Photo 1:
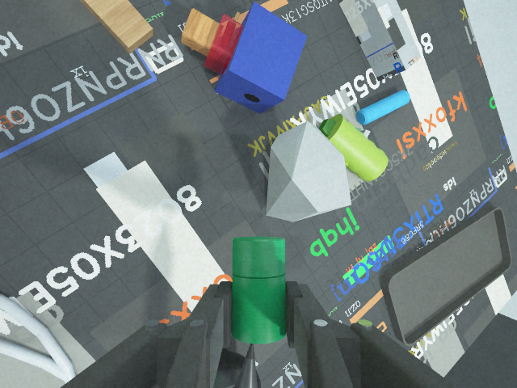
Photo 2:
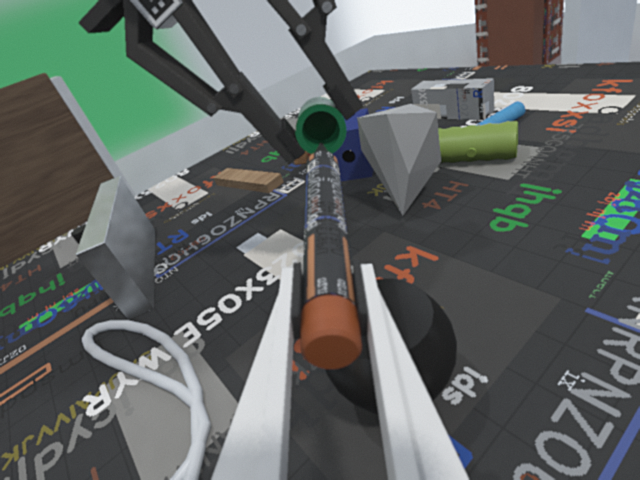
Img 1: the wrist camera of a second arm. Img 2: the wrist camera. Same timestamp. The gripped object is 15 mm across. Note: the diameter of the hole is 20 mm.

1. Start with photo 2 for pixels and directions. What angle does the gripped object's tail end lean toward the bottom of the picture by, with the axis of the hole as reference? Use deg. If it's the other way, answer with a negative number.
11
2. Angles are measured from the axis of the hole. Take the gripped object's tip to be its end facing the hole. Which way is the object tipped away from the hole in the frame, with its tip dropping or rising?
rising
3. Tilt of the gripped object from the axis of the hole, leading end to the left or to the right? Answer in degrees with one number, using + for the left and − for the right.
0
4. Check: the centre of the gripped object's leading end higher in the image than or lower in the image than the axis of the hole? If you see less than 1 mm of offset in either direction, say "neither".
lower
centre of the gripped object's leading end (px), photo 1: (251, 343)
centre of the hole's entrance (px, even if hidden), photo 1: (258, 331)
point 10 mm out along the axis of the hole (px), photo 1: (258, 353)
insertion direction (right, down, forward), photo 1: [0.00, -0.99, 0.11]
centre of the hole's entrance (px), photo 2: (320, 130)
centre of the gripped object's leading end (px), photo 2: (321, 144)
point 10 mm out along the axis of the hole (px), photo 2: (321, 133)
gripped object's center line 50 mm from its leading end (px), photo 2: (323, 191)
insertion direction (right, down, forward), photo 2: [-0.02, -0.41, 0.91]
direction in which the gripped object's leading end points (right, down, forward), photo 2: [-0.02, -0.58, 0.81]
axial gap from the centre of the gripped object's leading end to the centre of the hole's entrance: 7.7 mm
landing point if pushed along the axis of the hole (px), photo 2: (320, 141)
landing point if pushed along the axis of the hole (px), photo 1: (251, 328)
